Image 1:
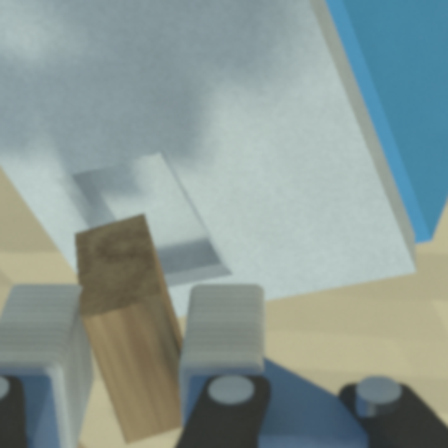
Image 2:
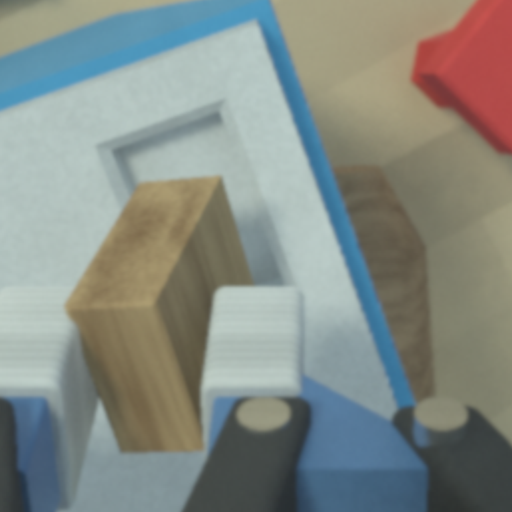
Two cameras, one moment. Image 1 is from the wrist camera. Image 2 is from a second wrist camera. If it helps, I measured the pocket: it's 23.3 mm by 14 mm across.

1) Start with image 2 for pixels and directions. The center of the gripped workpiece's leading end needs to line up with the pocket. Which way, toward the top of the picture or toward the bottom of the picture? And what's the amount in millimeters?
0.5 mm up
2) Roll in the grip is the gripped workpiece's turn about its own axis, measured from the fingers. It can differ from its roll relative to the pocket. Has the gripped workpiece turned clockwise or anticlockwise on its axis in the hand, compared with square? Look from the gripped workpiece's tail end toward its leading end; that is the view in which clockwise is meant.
Anticlockwise
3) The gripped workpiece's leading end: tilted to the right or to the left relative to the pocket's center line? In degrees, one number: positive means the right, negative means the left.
15
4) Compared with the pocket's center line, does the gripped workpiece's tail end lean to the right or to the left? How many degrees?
15° left
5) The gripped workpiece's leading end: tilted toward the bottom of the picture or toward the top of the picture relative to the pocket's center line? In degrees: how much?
20° up
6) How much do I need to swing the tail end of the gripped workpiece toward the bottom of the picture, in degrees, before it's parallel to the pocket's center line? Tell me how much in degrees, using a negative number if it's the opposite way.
-20
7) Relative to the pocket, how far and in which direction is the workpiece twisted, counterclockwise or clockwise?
It's twisted 8° clockwise.
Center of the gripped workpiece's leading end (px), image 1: (128, 281)
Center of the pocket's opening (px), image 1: (147, 227)
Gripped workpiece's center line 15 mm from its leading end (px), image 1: (137, 336)
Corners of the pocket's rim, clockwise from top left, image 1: (68, 181), (158, 161), (221, 270), (137, 286)
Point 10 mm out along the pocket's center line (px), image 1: (137, 279)
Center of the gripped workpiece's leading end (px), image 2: (203, 248)
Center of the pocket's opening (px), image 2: (198, 221)
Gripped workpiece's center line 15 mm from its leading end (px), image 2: (162, 329)
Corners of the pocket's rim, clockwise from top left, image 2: (110, 152), (219, 113), (285, 288), (178, 325)
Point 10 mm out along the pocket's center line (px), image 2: (195, 241)
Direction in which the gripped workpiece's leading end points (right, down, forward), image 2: [0.20, -0.52, 0.83]
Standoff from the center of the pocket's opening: 11.0 mm
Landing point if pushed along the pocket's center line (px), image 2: (207, 225)
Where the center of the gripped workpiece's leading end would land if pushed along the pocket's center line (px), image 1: (140, 224)
